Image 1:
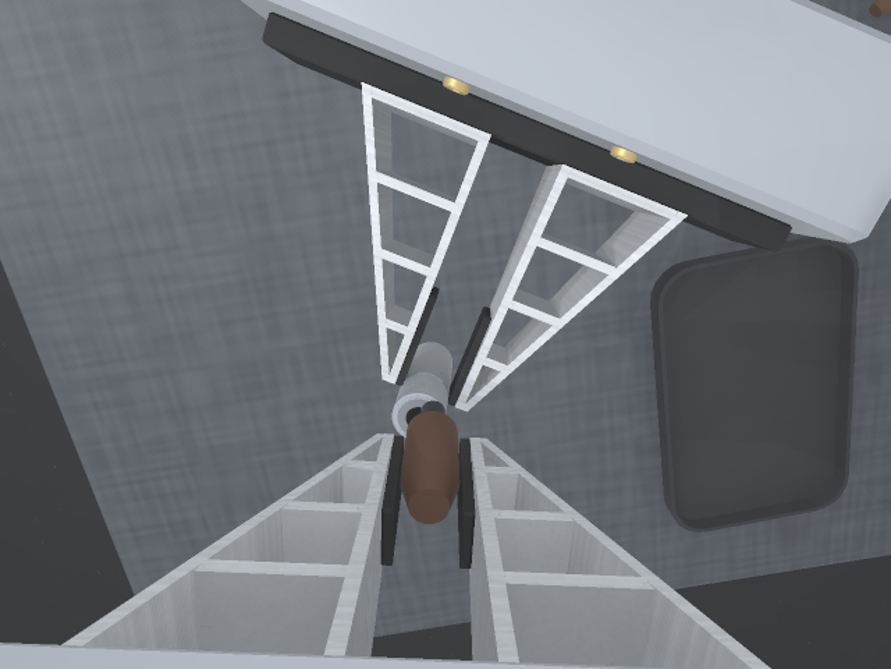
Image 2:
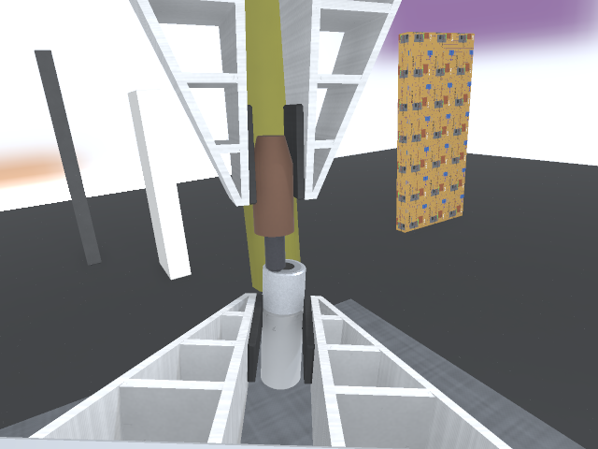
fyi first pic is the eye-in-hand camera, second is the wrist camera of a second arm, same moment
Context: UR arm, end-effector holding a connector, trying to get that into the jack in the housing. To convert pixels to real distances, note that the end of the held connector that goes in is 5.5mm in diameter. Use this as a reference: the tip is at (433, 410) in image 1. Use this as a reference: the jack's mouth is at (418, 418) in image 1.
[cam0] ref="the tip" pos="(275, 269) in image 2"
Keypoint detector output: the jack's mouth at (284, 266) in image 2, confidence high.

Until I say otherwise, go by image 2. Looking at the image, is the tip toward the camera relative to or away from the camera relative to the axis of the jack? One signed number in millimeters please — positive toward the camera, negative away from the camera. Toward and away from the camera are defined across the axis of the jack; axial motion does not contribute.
+3
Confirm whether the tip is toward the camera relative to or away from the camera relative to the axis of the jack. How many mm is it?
toward, 3 mm
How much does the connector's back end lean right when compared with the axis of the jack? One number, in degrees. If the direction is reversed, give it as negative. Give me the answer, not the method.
-3.5
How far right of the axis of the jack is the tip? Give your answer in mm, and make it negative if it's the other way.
-2
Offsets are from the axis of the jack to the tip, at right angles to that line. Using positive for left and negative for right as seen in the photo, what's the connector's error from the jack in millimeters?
+2 mm
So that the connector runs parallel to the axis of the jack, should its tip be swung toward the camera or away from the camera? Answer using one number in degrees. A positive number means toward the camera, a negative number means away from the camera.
-0.2
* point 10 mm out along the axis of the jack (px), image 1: (413, 439)
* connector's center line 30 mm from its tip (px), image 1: (429, 486)
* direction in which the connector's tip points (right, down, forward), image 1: [0.00, -0.33, 0.94]
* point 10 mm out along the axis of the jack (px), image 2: (285, 232)
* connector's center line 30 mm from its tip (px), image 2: (271, 159)
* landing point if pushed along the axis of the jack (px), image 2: (275, 270)
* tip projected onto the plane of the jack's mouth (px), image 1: (433, 409)
